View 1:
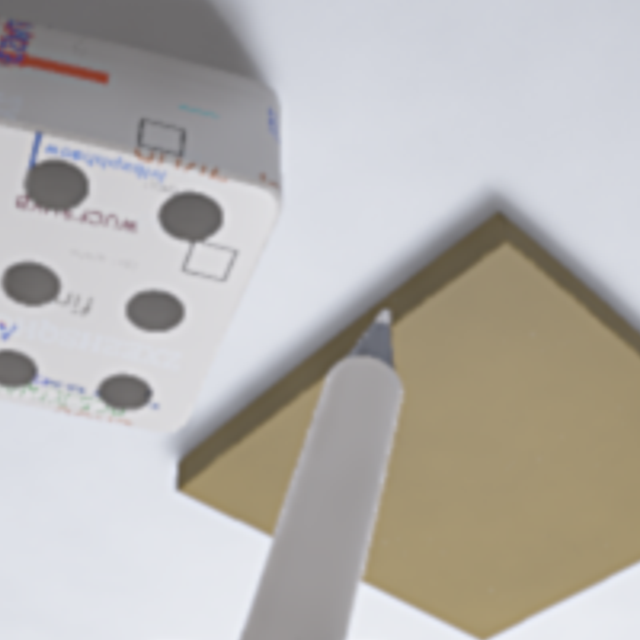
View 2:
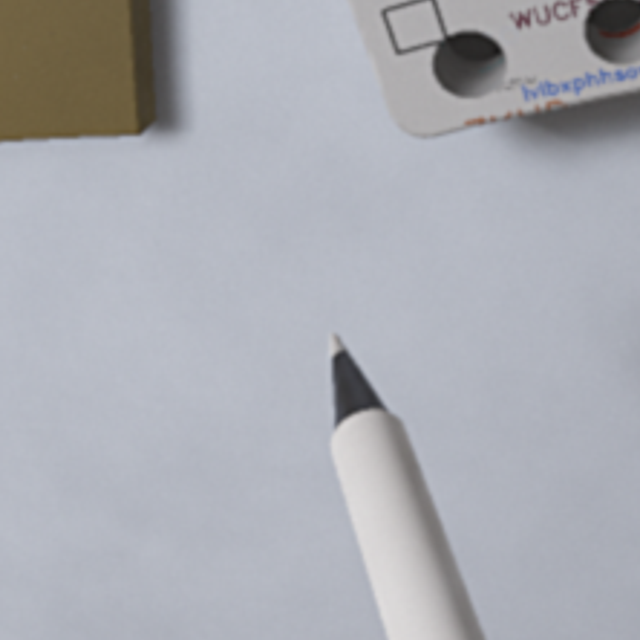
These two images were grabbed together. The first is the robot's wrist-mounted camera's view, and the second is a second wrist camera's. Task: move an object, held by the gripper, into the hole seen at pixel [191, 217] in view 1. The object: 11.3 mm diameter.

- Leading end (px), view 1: (385, 312)
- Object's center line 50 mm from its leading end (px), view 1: (339, 478)
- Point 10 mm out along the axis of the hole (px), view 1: (188, 248)
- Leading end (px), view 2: (333, 335)
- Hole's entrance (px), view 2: (469, 64)
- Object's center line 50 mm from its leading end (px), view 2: (407, 554)
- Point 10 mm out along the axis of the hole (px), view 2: (465, 79)
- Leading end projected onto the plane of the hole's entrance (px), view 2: (372, 222)
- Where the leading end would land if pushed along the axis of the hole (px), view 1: (367, 155)
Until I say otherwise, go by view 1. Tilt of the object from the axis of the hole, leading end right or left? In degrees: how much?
Right, 12°
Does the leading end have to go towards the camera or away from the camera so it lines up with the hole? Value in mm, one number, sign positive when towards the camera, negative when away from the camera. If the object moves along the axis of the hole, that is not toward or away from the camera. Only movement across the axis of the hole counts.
-15.0
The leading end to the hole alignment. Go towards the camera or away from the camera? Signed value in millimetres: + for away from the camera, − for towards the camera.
15.0
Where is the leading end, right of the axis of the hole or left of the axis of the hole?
Right
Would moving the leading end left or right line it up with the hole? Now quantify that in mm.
Left, 35.1 mm
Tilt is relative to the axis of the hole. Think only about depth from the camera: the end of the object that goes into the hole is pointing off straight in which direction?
Away from the camera
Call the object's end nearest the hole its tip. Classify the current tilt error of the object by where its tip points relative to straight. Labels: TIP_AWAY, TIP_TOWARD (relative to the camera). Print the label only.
TIP_AWAY
